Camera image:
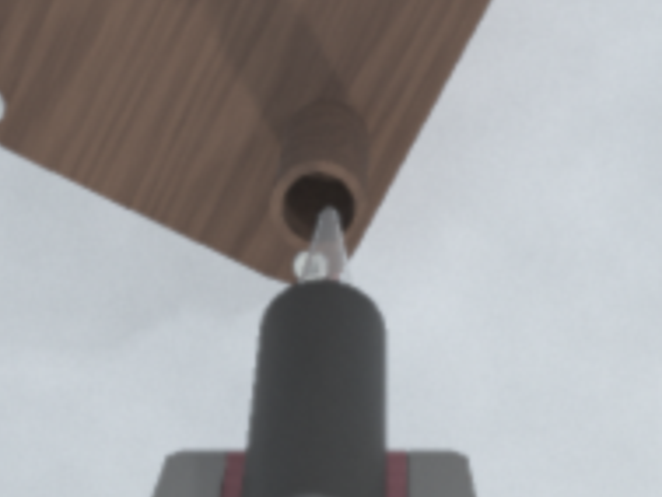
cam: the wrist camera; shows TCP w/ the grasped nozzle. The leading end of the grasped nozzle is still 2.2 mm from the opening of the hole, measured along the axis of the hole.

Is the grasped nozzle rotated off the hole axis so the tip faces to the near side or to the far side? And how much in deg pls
9.7 deg to the near side
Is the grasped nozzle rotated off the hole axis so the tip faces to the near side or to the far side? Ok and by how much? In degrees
9.7 deg to the near side
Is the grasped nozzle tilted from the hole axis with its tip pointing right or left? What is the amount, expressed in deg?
1.5 deg left
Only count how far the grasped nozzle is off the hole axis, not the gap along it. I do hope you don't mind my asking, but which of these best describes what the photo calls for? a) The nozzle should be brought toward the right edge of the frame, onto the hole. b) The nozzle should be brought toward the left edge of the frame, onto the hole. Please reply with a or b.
b
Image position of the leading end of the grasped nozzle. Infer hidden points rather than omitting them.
(329, 214)
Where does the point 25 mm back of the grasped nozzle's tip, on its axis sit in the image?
(324, 305)
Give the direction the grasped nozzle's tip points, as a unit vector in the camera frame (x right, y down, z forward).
[0.00, -0.56, 0.83]
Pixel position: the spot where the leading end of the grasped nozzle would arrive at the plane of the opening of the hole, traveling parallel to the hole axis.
(330, 209)
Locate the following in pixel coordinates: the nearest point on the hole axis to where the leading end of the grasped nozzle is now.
(318, 212)
